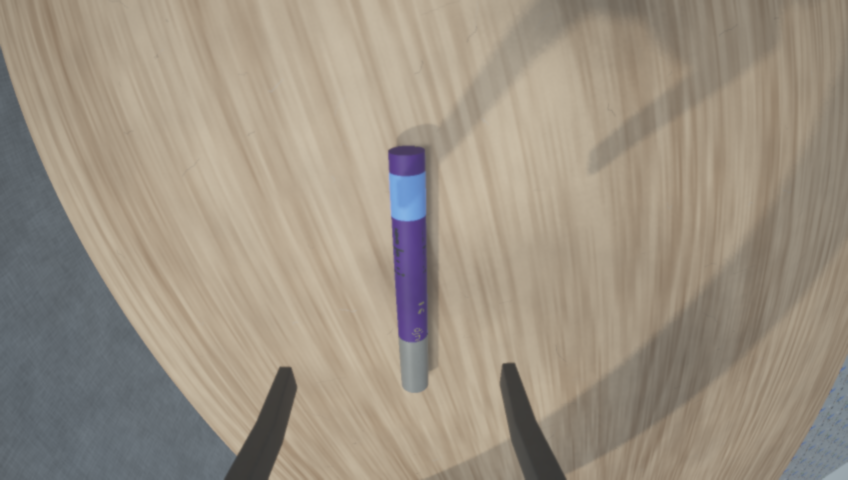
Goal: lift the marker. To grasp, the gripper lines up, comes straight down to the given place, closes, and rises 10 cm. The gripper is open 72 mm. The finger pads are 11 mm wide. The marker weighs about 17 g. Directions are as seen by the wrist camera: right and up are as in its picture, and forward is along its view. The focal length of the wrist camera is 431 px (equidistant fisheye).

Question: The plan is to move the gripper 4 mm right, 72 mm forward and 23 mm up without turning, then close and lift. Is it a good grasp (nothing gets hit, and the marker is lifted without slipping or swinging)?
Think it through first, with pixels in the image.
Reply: Open fingertips: (340, 289) and (483, 286)
Their height above the table: 9 mm
Way in: clear.
The fingers overlap it by 7 mm from their tips.
Width at the pads: 15 mm
Once gripped, the pads press on it about 5° from head-on.
Weight: about 17 g
Center of mass: (411, 287), 0 mm horizontally from the middle of where it's gripped
The pads can hold that.
Answer: Yes.

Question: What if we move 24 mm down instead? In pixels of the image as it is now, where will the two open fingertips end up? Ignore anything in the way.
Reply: (299, 438) and (497, 436)

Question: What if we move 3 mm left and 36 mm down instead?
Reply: (295, 465) and (488, 465)

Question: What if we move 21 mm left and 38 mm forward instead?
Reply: (274, 349) and (436, 348)

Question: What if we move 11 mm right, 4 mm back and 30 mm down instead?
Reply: (326, 458) and (528, 452)
